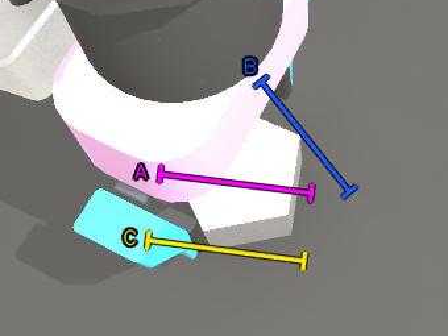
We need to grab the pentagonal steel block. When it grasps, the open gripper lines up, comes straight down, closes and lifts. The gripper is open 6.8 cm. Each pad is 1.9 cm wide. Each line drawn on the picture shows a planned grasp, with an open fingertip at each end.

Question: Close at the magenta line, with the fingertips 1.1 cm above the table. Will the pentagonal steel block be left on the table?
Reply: No
